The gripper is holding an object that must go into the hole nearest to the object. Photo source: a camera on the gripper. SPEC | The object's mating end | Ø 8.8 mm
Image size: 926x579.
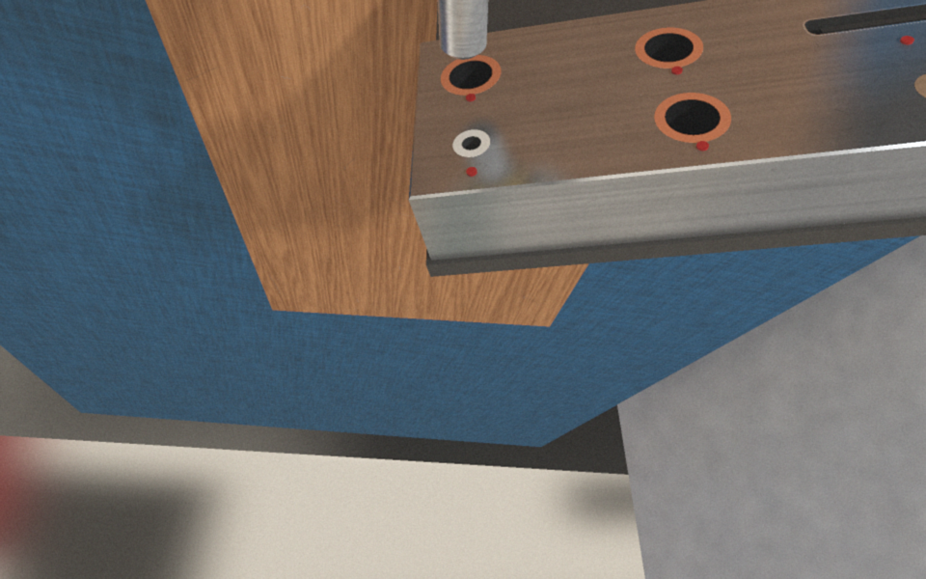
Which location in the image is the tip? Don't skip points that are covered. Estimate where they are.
[462, 49]
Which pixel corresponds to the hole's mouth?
[470, 74]
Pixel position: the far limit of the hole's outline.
[468, 61]
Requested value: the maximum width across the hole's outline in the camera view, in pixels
44
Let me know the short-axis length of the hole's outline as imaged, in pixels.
28
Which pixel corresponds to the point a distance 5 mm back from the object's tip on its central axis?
[462, 23]
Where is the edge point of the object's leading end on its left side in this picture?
[446, 50]
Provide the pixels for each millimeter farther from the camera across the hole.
3.0
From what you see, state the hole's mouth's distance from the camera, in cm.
11.6 cm
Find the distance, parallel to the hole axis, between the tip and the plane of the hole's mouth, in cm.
1.00 cm
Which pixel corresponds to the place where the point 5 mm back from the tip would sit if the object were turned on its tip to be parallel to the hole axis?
[458, 24]
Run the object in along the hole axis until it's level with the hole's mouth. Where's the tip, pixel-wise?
[470, 93]
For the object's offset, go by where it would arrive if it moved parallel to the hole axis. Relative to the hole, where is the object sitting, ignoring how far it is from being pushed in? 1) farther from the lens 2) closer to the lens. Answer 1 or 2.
2
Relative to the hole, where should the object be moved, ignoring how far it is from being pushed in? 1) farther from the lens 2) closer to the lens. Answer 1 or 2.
1
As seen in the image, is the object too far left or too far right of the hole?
Too far left
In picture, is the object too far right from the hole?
No
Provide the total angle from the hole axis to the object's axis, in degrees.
9
